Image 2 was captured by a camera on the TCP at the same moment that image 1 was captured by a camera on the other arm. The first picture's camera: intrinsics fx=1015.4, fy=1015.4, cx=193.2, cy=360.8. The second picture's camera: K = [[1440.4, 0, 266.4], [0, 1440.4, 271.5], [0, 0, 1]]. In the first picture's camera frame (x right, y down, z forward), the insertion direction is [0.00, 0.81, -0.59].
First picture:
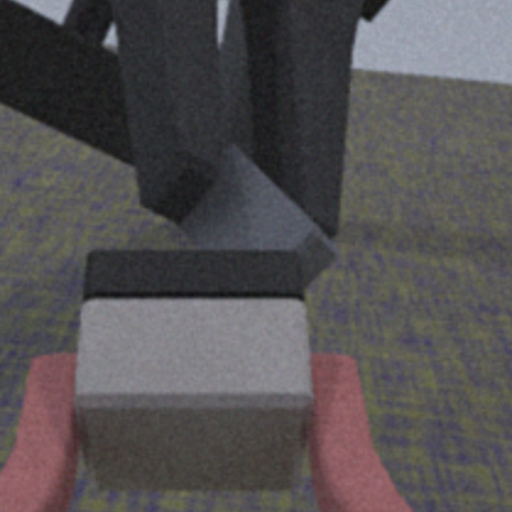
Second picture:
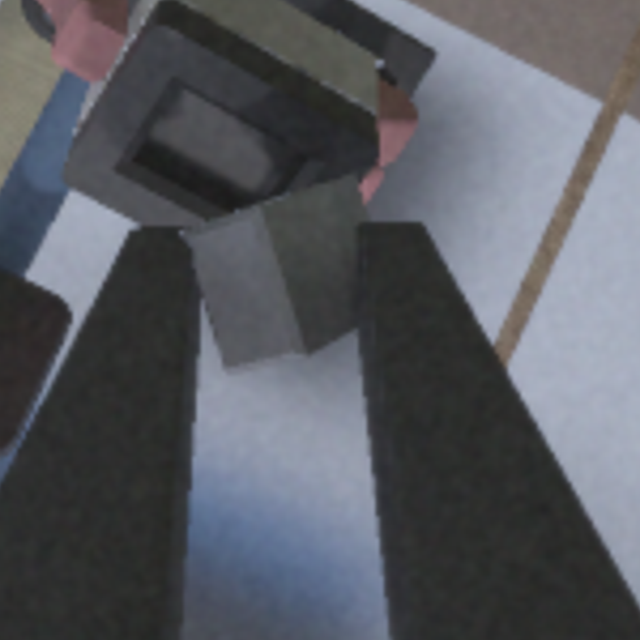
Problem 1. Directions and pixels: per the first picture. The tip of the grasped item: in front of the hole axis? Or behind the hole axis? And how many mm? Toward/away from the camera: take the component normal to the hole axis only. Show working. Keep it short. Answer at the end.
The first picture: leading end at (296,278), hole at (194,305)
The second picture: leading end at (342,248), hole at (218,166)
Let g be the gap along the axis, d the offset away from the first picture's camera, and s the offset to the right in the first picture
s ≈ 14.7 mm
In the first picture it looks 3.9 mm out along the axis: 0.78 g - 0.63 d + 0.04 s = 3.9
In the second picture it looks 14.5 mm across the axis (right is positive): 0.45 d + 0.89 s = 14.5
Solving: g = 6.8 mm, d = 3.1 mm
Answer: behind, 3.1 mm

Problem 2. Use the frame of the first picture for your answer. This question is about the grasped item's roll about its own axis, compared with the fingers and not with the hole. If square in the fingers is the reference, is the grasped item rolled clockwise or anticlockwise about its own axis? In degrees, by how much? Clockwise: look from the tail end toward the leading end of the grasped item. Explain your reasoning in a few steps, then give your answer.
Across its leading end, its midline runs from (264,310) to (328,247)
Square in the fingers, that would run from (271,313) to (321,243)
So it's rolled about 18° anticlockwise
Answer: anticlockwise, 18 degrees

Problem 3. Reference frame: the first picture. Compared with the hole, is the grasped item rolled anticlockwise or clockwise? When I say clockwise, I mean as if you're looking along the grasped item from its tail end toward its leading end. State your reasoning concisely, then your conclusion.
Across its leading end, its midline runs from (264,310) to (328,247)
Matched to the hole, that would run from (259,296) to (332,261)
So it's rolled about 33° clockwise
Answer: clockwise

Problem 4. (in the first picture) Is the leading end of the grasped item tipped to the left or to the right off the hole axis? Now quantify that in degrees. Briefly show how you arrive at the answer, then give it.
Leading end at (296,278)
20 mm back along its center line: (222,201)
If it were straight, that would be at (288,182)
The difference has a component of 67.4 px to the left
At about 6.38 px/mm, that's 67.4 / 6.38 = 10.6 mm
Its tail end leans asin(10.6 / 20) = 32° that way, so its leading end points to the right
Answer: right, 32 degrees

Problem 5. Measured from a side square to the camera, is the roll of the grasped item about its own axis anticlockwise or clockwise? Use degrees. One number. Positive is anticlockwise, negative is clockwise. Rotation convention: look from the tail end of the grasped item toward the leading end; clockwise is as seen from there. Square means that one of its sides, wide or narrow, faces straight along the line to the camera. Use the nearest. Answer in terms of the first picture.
-2

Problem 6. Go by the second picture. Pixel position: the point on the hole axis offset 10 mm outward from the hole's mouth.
(211,214)

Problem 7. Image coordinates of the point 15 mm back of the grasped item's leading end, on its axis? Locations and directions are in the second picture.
(280,276)

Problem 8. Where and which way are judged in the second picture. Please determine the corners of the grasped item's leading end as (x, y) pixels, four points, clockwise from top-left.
(295,199), (354,181), (390,297), (330,313)

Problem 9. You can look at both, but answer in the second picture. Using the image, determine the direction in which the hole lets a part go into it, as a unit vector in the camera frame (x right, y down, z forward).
[0.05, -0.56, 0.82]

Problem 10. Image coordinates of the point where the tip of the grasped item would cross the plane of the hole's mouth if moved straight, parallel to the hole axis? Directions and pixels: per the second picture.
(342,215)

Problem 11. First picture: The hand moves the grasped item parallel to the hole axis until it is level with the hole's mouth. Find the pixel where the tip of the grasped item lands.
(298,314)
